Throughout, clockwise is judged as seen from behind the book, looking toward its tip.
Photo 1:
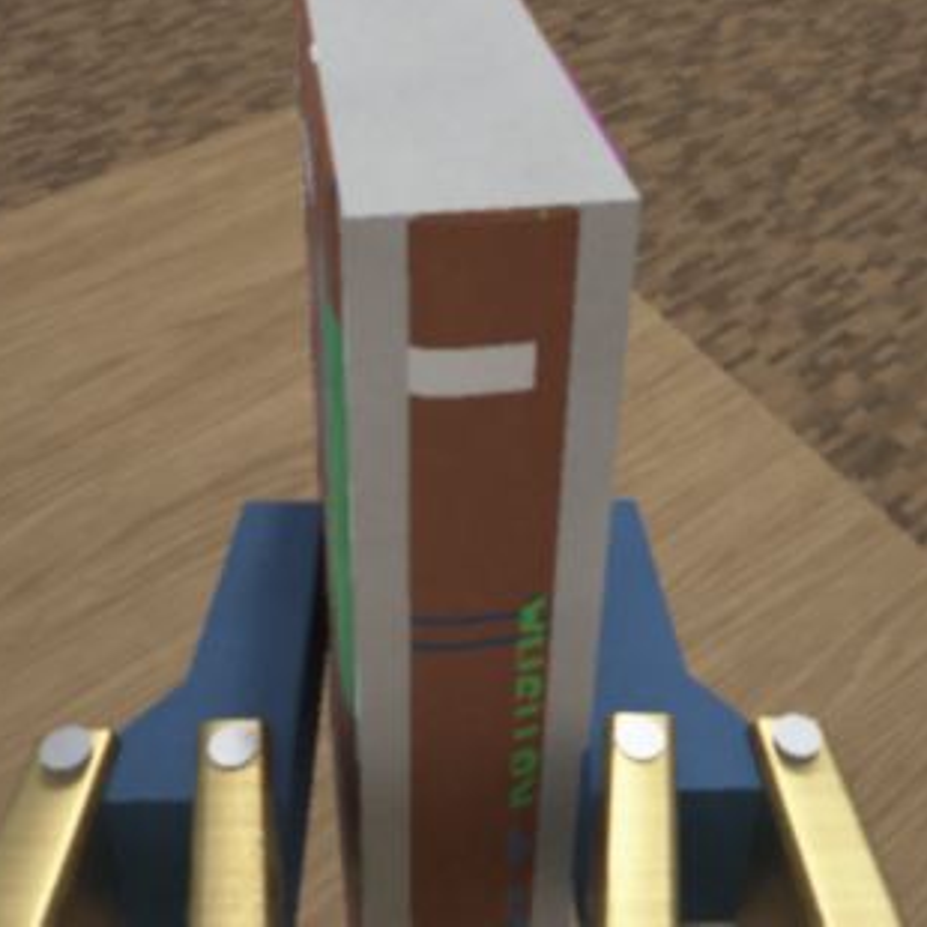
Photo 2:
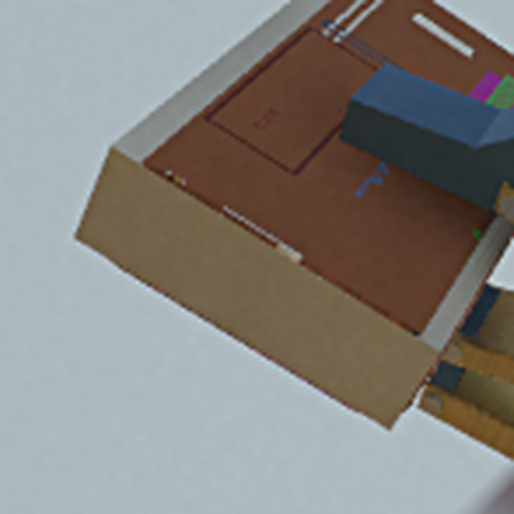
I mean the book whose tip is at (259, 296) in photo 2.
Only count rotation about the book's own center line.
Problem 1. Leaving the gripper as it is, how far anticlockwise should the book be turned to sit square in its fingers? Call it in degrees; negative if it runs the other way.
-9
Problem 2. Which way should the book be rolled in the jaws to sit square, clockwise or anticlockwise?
clockwise
